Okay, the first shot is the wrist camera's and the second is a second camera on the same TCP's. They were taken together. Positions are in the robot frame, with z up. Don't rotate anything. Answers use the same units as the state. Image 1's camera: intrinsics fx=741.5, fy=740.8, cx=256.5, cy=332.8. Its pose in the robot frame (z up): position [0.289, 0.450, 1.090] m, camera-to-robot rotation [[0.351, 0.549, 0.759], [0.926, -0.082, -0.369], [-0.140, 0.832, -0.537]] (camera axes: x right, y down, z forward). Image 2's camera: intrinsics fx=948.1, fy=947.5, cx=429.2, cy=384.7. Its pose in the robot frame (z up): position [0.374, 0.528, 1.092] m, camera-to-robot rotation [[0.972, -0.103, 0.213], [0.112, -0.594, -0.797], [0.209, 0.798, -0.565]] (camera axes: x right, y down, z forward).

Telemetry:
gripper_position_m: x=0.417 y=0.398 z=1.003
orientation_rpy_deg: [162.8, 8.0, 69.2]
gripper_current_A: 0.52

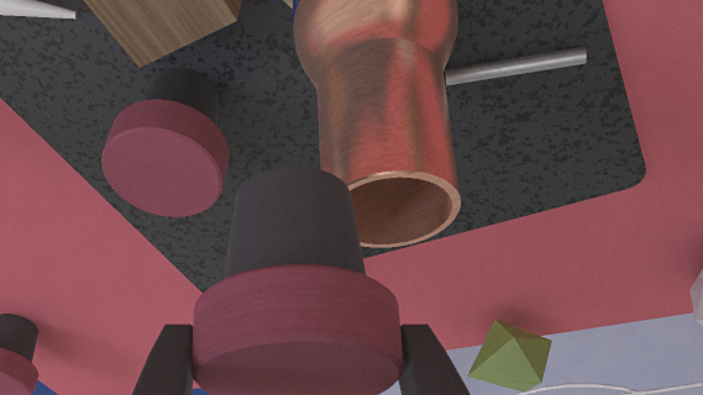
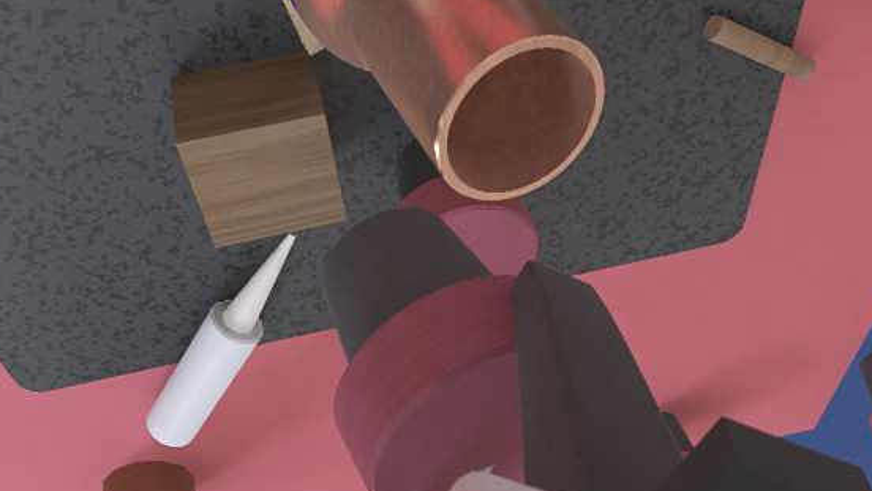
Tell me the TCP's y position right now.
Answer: 0.398
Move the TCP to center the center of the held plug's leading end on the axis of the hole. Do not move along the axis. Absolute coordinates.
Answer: x=0.449 y=0.415 z=0.996
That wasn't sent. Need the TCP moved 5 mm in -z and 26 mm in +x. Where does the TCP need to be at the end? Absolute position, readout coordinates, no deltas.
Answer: x=0.443 y=0.398 z=0.998
